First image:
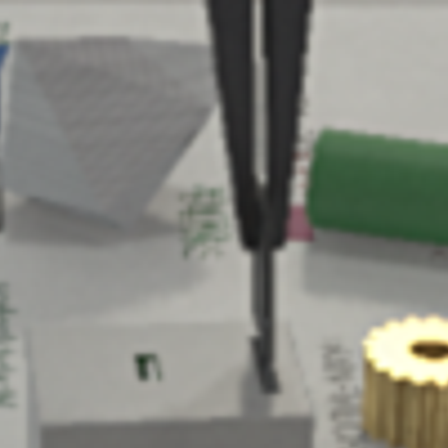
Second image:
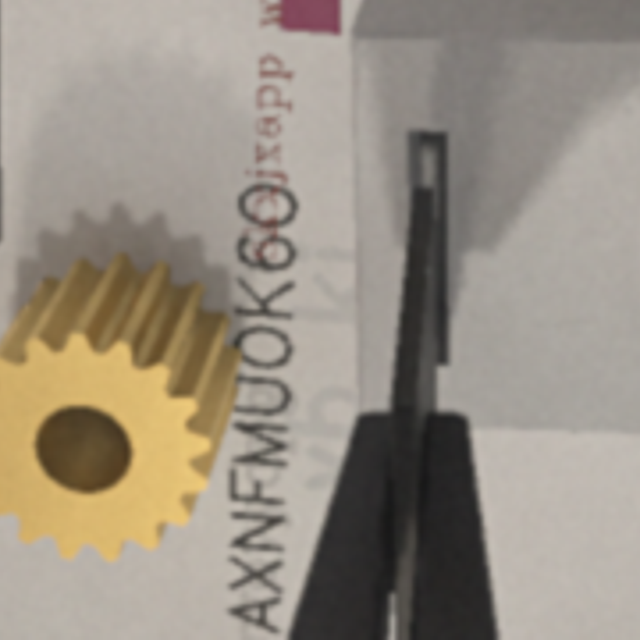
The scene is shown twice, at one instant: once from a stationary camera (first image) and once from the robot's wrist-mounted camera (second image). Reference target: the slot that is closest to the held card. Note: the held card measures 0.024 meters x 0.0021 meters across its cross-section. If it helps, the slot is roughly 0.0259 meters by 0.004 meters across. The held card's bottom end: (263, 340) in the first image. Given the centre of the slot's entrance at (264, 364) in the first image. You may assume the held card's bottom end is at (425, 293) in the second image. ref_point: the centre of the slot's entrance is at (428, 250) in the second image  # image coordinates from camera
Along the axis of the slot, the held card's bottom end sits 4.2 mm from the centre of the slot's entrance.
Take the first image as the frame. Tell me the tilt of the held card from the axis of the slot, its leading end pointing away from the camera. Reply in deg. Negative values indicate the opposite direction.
-4

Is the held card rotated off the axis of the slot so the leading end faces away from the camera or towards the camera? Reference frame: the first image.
towards

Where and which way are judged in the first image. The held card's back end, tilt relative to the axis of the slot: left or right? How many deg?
3° left

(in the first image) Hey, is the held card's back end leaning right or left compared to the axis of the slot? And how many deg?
3° left

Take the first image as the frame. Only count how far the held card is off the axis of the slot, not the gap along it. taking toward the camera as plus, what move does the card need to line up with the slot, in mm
+2 mm

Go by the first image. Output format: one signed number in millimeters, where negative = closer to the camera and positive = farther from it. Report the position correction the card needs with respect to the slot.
-2

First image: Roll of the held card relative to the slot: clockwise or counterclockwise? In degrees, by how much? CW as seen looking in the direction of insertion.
0°
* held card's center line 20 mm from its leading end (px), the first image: (262, 250)
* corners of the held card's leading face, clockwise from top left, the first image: (252, 318), (261, 317), (276, 363), (266, 364)
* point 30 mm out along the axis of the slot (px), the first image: (269, 231)
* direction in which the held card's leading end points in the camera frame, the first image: [0.01, 0.85, 0.53]
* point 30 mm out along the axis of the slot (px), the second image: (398, 433)
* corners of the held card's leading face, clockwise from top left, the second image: (412, 185), (434, 185), (437, 398), (416, 397)
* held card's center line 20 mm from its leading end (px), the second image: (414, 430)
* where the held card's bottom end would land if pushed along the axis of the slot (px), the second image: (428, 271)
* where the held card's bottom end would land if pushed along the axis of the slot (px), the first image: (263, 358)
